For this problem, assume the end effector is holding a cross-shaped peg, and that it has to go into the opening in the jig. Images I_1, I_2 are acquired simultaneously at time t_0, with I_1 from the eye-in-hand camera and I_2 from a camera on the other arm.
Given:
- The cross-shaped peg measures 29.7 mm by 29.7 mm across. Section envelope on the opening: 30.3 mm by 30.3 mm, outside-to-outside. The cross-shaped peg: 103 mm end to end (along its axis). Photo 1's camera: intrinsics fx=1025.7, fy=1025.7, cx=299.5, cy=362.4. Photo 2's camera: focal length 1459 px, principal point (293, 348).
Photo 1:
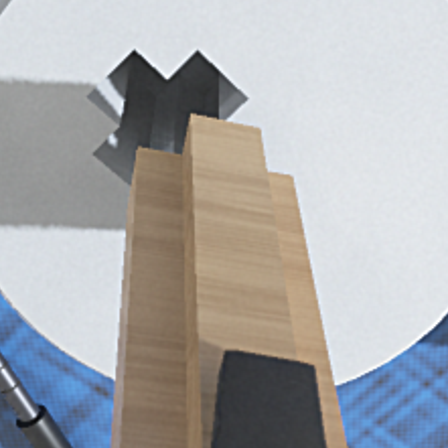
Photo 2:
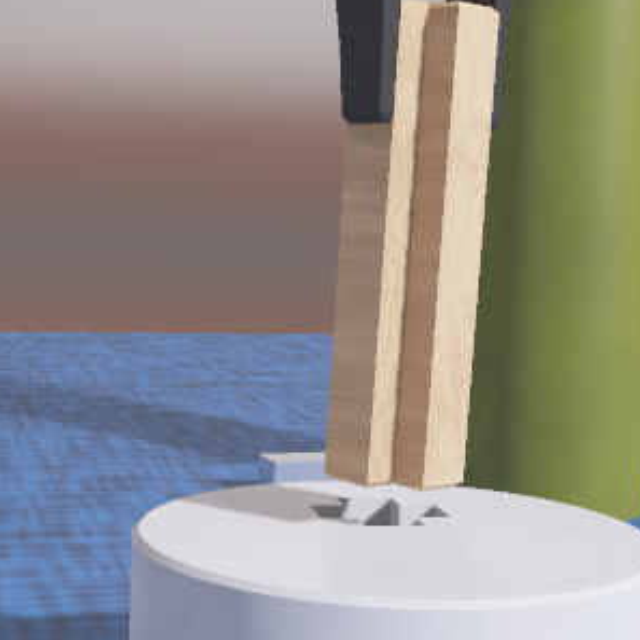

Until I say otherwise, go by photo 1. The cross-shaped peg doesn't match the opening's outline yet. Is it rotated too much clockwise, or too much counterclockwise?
It's rotated too much counterclockwise.

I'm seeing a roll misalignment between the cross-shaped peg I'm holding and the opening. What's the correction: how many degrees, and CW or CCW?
33° CW

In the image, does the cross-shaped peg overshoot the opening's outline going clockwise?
No.

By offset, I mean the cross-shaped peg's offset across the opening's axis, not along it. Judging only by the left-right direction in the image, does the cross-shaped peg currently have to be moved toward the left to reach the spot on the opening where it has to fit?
Yes

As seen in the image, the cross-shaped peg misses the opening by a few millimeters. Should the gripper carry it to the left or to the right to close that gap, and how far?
To the left, 8.4 mm

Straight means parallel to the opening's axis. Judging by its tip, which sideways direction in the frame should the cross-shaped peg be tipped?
Right

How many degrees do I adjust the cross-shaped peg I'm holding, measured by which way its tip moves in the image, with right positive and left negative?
2°

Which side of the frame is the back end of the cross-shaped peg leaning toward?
Right

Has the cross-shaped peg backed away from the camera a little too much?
Yes

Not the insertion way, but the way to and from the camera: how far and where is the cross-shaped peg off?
7.5 mm too far from the camera
